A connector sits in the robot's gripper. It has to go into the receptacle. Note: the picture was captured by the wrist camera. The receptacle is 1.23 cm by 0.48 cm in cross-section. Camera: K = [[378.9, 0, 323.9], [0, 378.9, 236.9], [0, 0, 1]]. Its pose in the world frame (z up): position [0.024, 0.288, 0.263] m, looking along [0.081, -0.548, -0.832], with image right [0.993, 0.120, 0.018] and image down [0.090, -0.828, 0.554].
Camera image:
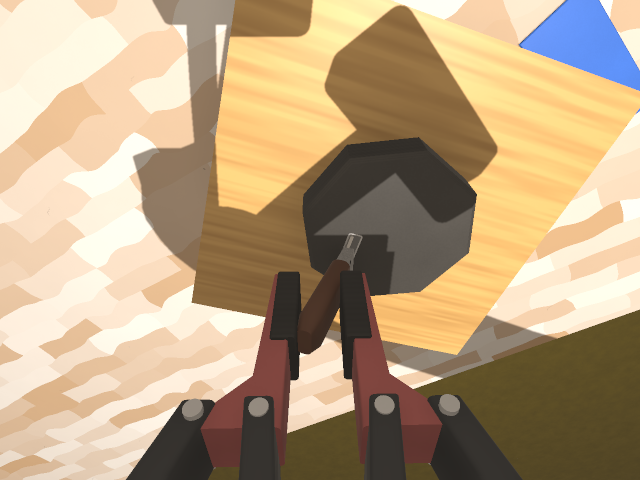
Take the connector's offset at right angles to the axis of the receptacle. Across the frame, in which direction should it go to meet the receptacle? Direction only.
right
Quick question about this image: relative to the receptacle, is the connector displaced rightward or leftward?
It's displaced leftward.
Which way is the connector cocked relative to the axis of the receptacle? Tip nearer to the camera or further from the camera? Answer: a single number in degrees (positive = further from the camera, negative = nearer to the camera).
10
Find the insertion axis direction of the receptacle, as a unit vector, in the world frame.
[0.00, 0.00, -1.00]
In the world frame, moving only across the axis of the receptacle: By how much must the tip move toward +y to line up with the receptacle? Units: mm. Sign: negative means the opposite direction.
6
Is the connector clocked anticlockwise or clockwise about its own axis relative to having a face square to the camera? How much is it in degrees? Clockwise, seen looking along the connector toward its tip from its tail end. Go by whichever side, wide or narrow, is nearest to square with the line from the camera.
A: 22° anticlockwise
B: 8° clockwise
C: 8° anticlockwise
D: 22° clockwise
A
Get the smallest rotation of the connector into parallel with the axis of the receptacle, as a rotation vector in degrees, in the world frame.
[5, 20, 0]
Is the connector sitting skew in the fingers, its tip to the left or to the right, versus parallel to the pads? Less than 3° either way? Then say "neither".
right
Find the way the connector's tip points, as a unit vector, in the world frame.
[0.34, -0.08, -0.94]
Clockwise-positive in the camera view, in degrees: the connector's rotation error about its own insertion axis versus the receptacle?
-17°
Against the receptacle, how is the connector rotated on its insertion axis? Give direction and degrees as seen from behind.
Anticlockwise 17°
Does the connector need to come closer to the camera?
Yes.
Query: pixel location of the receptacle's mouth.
[350, 247]
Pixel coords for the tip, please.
[348, 260]
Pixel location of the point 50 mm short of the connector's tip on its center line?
[306, 337]
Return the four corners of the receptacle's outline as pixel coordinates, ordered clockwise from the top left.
[350, 234], [361, 236], [351, 260], [340, 257]
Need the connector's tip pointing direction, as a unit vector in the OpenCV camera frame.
[0.31, -0.42, 0.85]
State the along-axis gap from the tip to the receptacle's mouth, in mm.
2 mm
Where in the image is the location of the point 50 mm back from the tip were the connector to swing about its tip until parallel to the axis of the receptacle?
[359, 358]
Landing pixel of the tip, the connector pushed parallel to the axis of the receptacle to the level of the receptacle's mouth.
[348, 258]
